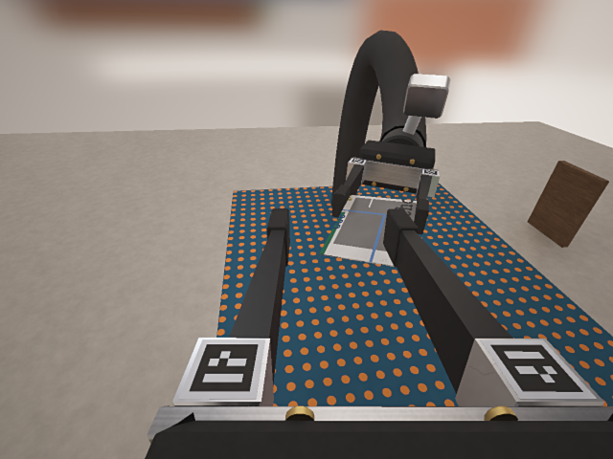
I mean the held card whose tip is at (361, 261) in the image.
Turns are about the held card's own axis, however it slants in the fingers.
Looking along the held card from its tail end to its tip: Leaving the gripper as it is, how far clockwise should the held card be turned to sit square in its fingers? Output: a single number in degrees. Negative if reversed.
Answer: -6
